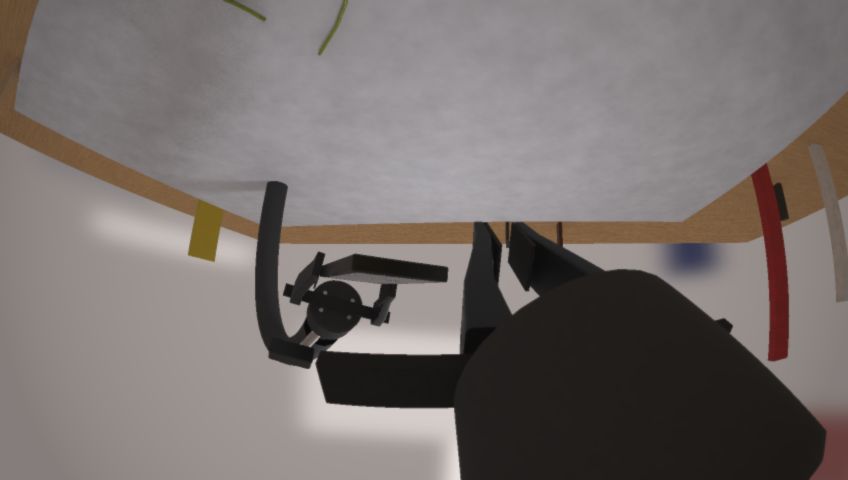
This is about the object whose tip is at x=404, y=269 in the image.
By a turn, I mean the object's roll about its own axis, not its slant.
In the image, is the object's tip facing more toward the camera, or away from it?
Toward

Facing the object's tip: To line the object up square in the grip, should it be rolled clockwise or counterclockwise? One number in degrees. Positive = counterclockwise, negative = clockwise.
-9
